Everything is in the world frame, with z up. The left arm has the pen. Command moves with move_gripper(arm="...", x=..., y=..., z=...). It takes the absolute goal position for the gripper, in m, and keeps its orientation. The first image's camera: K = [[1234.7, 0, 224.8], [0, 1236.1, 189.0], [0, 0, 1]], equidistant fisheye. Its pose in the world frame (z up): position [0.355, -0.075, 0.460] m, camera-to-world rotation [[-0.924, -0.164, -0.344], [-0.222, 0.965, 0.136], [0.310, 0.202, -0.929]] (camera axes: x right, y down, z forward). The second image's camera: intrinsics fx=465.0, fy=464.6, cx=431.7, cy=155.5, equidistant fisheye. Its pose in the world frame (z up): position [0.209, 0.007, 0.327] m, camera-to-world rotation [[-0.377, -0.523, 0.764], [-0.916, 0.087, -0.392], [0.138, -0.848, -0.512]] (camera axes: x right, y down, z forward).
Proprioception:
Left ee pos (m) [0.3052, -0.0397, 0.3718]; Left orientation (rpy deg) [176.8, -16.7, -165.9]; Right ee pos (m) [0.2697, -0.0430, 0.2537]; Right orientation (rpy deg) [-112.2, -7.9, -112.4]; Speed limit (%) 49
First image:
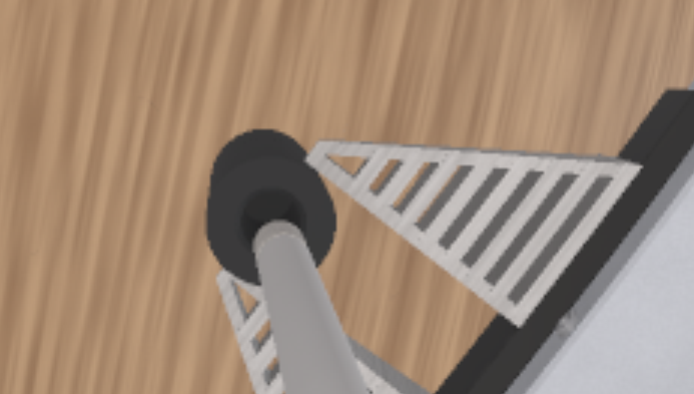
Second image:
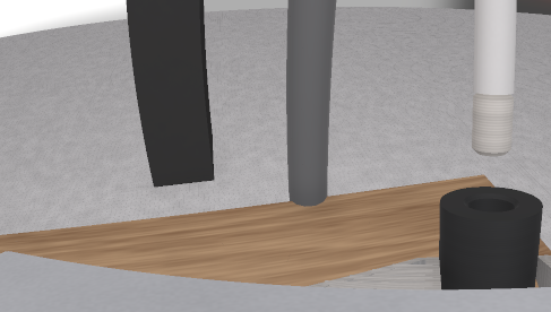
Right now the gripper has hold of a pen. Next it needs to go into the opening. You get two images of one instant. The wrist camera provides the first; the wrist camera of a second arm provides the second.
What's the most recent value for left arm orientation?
[176.8, -16.7, -165.9]
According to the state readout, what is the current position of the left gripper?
[0.3052, -0.0397, 0.3718]
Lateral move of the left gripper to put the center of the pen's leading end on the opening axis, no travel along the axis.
move_gripper(arm="left", x=0.3064, y=-0.0411, z=0.3714)
